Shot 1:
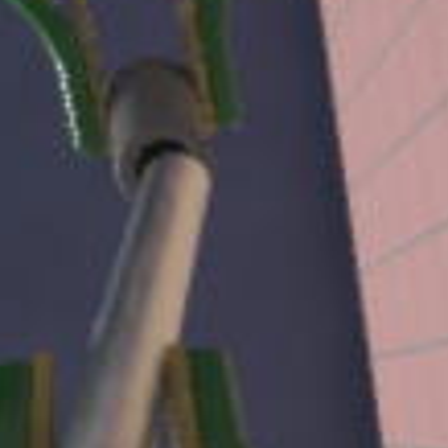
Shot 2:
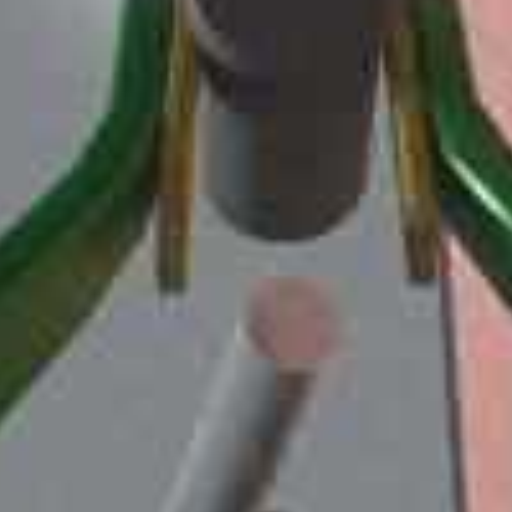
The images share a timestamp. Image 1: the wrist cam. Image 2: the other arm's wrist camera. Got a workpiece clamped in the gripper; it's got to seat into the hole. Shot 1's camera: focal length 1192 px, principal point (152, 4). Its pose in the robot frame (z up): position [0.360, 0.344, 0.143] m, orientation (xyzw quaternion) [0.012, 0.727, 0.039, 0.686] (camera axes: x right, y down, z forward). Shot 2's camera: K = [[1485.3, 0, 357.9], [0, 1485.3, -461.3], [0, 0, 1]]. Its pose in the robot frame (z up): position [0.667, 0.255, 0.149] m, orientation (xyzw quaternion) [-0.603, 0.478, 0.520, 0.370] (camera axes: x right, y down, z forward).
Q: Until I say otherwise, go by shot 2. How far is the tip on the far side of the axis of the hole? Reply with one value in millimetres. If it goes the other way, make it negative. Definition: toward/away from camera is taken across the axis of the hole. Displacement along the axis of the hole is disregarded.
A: -5.9
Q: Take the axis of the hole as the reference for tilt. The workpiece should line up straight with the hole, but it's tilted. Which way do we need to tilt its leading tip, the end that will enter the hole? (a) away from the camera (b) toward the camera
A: b
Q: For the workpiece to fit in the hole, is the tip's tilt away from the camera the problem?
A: Yes
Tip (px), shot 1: (176, 182)
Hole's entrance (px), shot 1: (165, 167)
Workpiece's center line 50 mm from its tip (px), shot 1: (124, 378)
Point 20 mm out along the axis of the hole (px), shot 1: (175, 224)
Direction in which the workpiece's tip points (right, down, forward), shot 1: [0.14, -0.32, 0.94]
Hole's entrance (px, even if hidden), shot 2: (284, 167)
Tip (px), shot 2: (292, 323)
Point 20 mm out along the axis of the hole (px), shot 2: (278, 280)
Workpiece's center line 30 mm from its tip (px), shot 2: (227, 478)
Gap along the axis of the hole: 17.7 mm
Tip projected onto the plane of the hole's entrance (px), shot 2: (299, 221)
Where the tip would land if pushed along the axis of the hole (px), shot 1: (166, 134)
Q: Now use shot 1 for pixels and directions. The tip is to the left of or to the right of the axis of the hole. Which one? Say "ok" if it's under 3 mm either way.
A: ok
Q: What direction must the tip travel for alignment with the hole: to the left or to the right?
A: Left
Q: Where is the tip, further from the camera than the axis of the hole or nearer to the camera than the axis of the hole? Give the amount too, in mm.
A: Nearer, 6.0 mm
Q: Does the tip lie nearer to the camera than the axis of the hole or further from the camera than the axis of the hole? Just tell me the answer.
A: Nearer
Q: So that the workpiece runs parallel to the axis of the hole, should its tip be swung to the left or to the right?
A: Left
